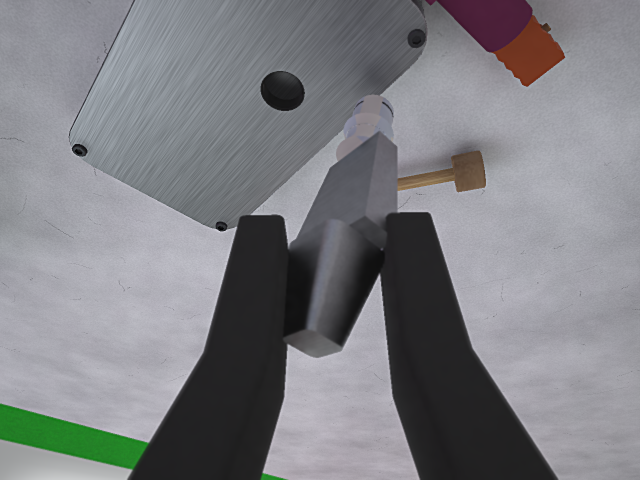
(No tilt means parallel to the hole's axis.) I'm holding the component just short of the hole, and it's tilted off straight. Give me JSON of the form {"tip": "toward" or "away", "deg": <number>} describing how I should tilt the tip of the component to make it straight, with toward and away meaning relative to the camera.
{"tip": "away", "deg": 3}
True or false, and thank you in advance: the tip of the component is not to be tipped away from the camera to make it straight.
False
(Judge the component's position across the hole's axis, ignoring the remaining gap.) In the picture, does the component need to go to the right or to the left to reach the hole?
It needs to go to the left.
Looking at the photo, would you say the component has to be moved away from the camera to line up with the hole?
Yes
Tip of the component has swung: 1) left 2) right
2
